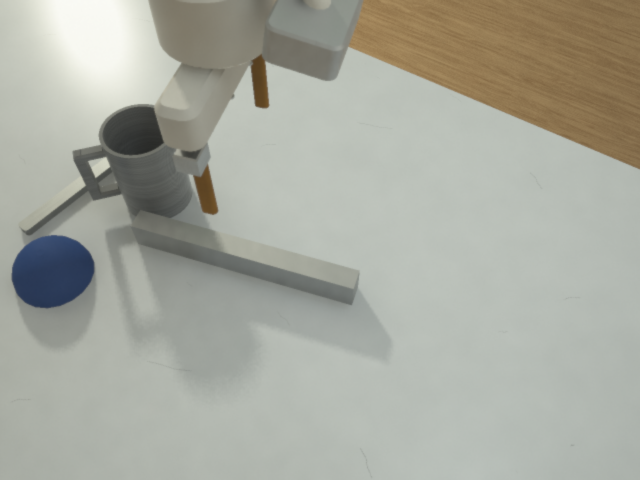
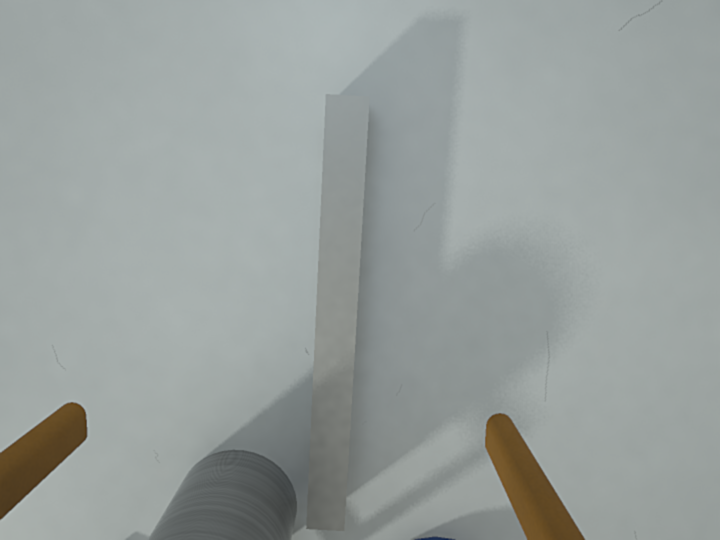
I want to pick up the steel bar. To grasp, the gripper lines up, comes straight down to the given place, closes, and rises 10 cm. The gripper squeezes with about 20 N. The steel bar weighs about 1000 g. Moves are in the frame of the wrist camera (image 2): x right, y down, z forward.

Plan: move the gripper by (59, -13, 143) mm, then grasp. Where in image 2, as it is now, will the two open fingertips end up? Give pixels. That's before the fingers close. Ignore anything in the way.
(335, 322) and (532, 327)

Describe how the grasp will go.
A finger hits the steel bar on the way in.
